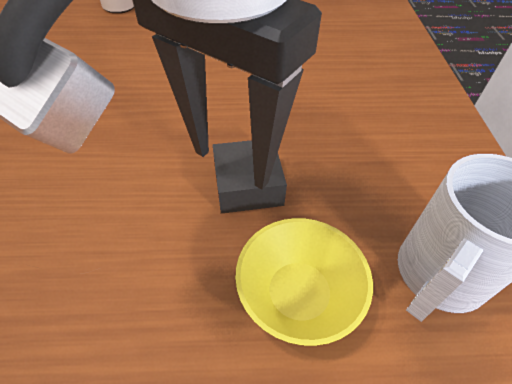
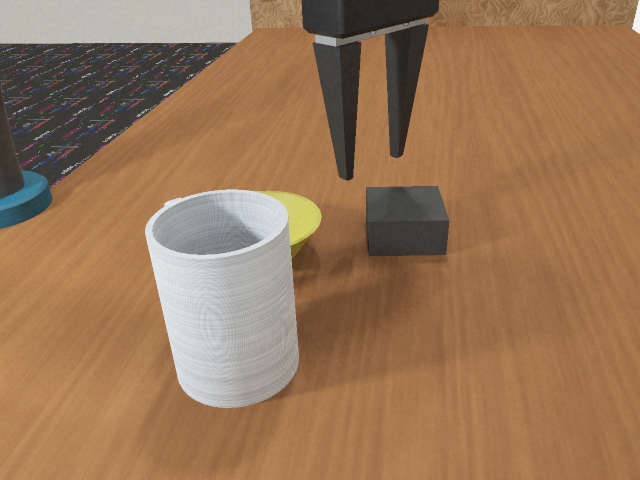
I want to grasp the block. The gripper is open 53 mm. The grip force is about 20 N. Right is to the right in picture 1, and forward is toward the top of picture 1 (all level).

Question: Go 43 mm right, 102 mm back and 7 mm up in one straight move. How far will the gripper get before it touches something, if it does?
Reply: All the way
